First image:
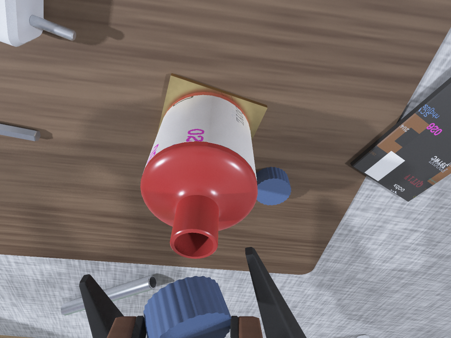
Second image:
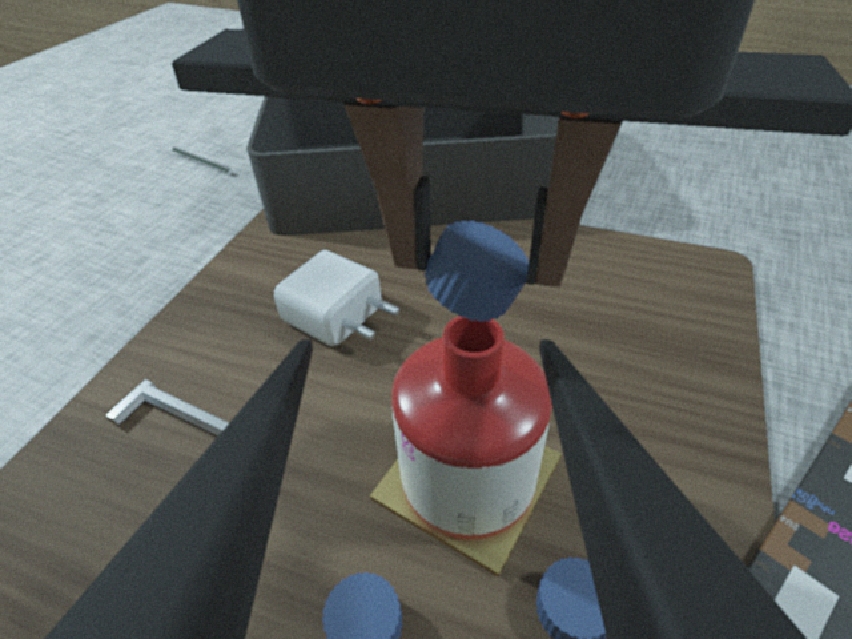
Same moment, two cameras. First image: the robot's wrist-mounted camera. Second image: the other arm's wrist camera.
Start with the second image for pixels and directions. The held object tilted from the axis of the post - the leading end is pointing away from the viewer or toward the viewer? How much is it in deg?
1 deg away
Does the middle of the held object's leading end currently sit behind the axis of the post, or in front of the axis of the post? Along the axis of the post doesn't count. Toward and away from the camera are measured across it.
In front
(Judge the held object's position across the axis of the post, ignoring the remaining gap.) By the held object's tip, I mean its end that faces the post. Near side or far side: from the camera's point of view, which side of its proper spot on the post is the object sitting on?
Near side
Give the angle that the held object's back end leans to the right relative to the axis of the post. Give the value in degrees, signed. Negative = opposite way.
22
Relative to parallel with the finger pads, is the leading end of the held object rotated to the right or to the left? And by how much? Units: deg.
21 deg left
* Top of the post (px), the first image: (193, 245)
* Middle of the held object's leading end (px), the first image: (183, 301)
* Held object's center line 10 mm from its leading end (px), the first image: (191, 333)
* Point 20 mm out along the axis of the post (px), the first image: (187, 300)
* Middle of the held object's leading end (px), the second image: (467, 285)
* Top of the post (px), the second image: (473, 334)
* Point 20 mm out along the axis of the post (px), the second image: (475, 280)
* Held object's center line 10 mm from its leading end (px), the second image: (483, 258)
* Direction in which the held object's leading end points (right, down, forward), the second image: [-0.33, 0.64, 0.70]
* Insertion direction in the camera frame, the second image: [0.03, 0.71, 0.70]
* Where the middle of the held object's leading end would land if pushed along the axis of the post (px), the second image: (466, 337)
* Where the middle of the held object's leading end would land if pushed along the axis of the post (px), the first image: (189, 248)
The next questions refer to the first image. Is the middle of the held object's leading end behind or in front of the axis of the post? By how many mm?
2.0 mm behind
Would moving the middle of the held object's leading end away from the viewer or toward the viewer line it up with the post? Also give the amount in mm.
2.0 mm toward
